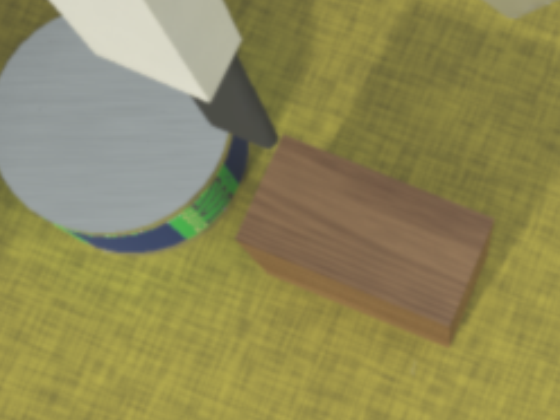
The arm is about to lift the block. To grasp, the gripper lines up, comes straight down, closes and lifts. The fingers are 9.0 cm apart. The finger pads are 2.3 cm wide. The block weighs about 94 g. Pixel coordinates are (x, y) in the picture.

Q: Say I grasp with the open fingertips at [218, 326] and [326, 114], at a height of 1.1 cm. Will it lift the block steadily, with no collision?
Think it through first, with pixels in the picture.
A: Way in: clear.
The fingers overlap it by 4.3 cm from their tips.
Width at the pads: 3.8 cm
Once gripped, the pads press on it head-on.
Weight: about 94 g
Center of mass: [371, 248], 3.6 cm horizontally from the middle of where it's gripped
The pads can hold that.
Answer: Yes
